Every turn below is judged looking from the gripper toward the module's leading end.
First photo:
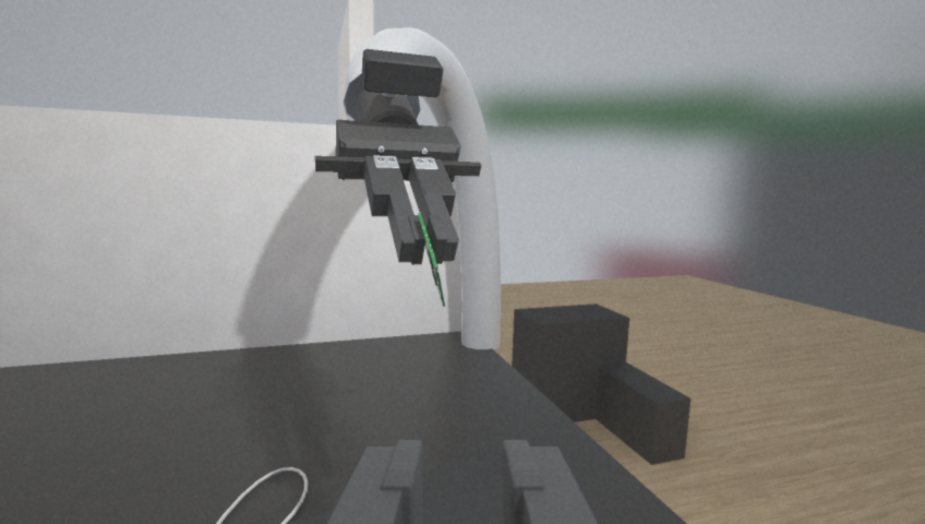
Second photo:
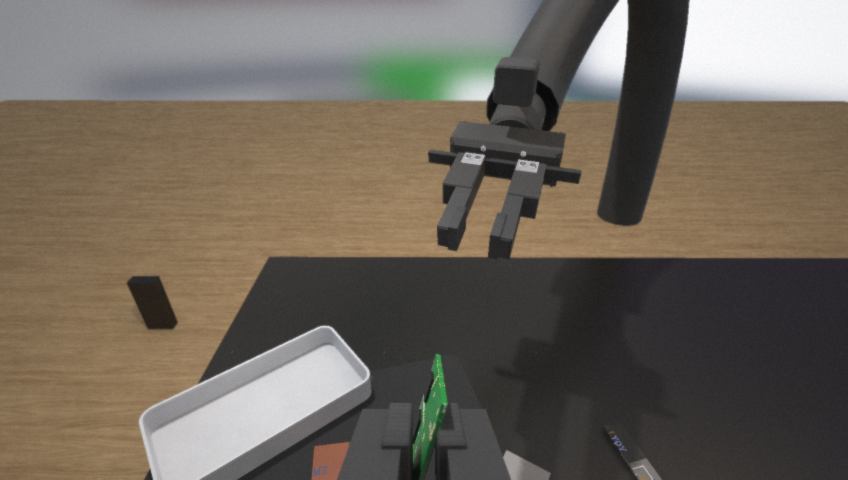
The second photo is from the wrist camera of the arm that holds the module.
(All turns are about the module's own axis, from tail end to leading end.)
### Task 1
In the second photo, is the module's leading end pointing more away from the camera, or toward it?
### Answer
away

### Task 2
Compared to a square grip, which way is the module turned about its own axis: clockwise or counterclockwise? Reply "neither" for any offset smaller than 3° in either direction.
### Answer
clockwise
